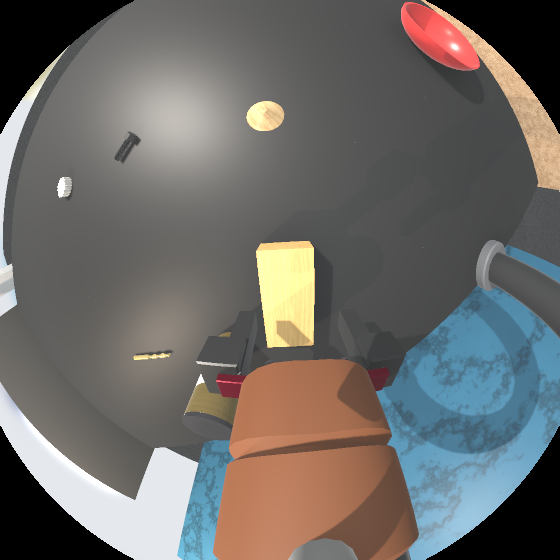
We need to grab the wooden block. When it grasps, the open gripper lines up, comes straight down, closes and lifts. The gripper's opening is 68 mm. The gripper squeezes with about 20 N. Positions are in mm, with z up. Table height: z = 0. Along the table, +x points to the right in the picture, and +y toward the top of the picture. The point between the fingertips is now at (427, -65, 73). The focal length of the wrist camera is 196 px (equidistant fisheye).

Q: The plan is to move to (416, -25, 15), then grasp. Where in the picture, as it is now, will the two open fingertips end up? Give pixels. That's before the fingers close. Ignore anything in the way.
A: (252, 254) and (318, 252)

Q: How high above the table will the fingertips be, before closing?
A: 15 mm

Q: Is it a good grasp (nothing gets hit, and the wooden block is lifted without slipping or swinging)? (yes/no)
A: yes
